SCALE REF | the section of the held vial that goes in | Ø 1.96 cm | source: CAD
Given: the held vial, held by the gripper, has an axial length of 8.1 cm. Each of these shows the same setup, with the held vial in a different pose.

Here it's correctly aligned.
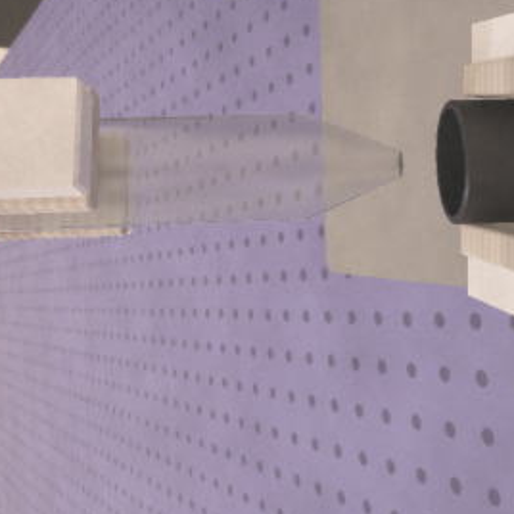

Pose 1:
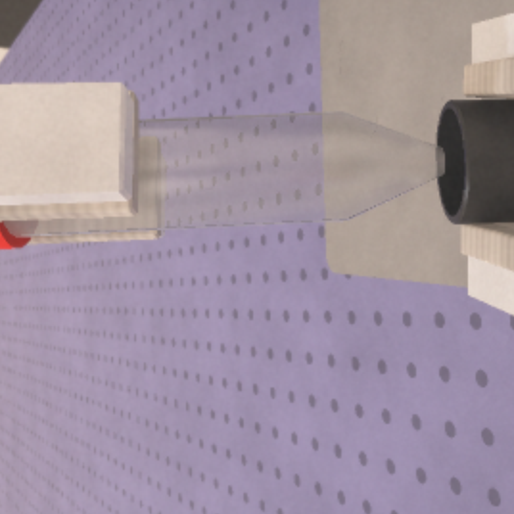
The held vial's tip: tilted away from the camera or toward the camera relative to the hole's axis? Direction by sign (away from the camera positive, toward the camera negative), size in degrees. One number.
-3.9
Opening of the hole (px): (449,162)
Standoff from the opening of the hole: 3.0 mm

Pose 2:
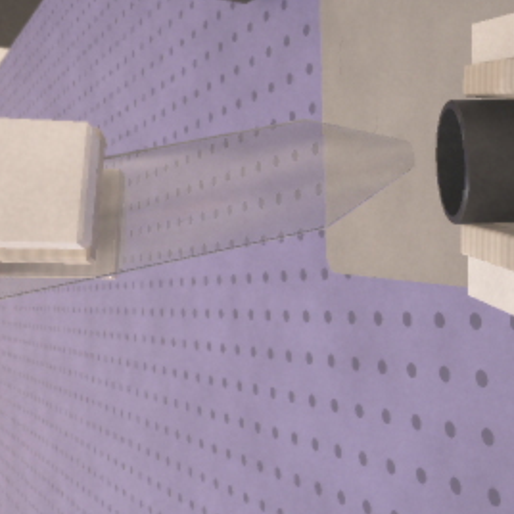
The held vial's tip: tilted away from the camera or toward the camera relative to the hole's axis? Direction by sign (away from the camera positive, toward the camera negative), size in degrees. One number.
+4.0
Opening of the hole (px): (449,162)
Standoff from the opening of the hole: 8.8 mm

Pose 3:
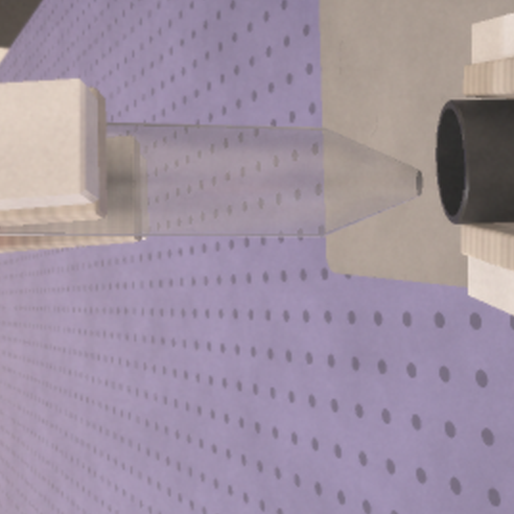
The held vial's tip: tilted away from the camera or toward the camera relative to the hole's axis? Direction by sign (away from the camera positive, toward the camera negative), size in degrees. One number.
+1.8
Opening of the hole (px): (449,162)
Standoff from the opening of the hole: 6.6 mm

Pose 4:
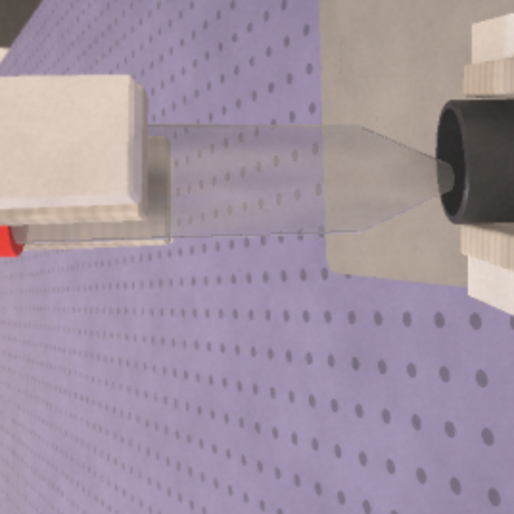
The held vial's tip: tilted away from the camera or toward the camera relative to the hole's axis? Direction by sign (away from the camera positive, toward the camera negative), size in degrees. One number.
+7.5
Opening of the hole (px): (449,162)
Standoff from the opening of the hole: 0.5 mm

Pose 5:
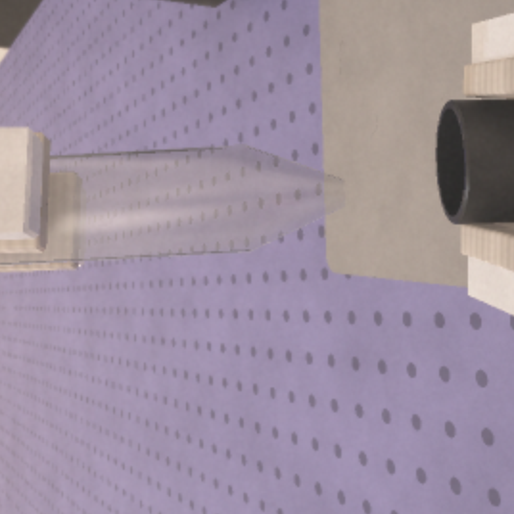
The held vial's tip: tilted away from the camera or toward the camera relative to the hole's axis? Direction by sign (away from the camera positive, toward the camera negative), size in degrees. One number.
-7.8
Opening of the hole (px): (449,162)
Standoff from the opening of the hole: 20.4 mm

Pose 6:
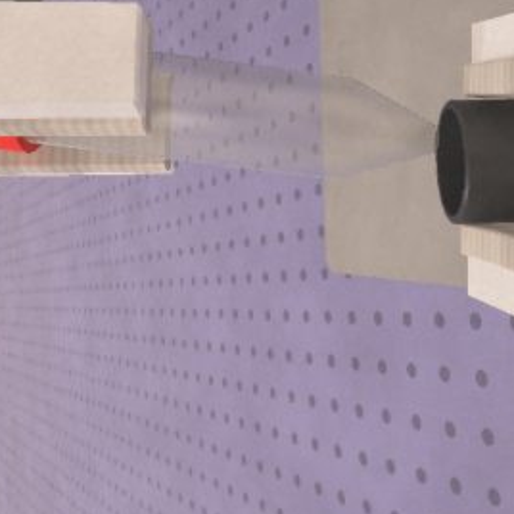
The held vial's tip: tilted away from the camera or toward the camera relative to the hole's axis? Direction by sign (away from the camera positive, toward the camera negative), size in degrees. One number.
-3.0
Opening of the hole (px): (449,162)
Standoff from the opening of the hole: 2.0 mm
